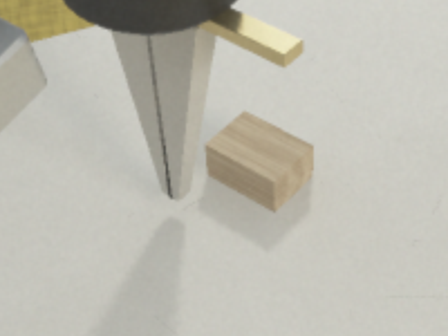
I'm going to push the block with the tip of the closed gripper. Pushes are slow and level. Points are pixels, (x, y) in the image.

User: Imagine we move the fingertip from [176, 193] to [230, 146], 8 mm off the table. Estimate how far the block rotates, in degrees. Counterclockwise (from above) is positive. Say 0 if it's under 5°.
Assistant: -33
